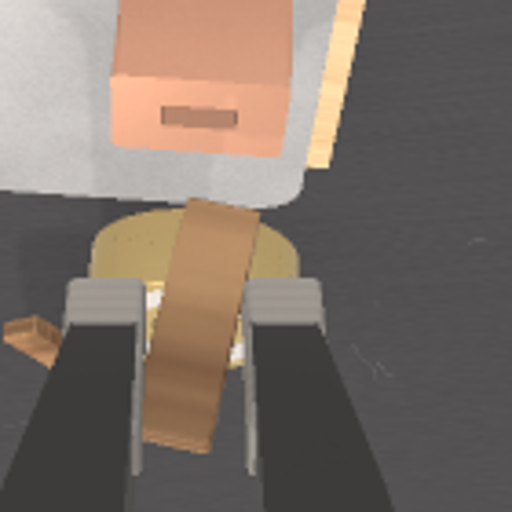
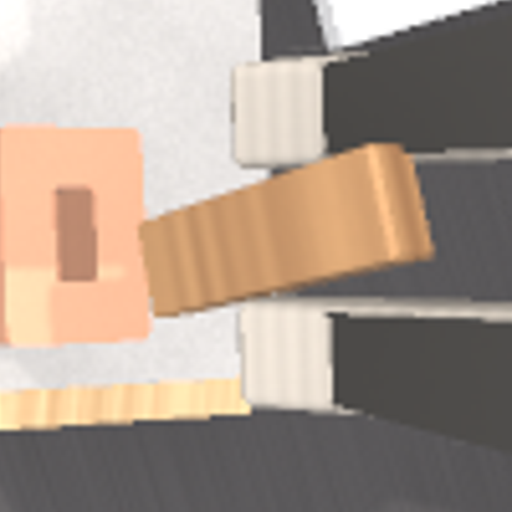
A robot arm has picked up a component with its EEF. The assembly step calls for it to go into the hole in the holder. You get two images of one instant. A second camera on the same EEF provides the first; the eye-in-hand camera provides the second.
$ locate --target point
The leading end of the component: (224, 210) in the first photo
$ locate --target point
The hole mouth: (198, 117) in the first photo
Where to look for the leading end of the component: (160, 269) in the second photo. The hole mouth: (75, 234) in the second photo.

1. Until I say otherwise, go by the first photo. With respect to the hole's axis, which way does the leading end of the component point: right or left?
Right
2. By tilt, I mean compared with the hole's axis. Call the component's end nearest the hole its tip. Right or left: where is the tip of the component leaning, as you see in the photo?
right
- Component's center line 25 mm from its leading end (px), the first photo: (174, 417)
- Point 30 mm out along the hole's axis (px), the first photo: (182, 355)
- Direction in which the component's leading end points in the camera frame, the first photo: [0.22, -0.79, 0.58]
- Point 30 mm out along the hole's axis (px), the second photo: (308, 217)
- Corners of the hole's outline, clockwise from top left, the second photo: (53, 187), (94, 187), (98, 281), (57, 282)
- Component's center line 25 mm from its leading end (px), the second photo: (376, 207)
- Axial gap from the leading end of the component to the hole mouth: 12 mm
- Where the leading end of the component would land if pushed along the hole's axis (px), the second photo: (77, 272)
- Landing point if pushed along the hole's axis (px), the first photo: (229, 119)
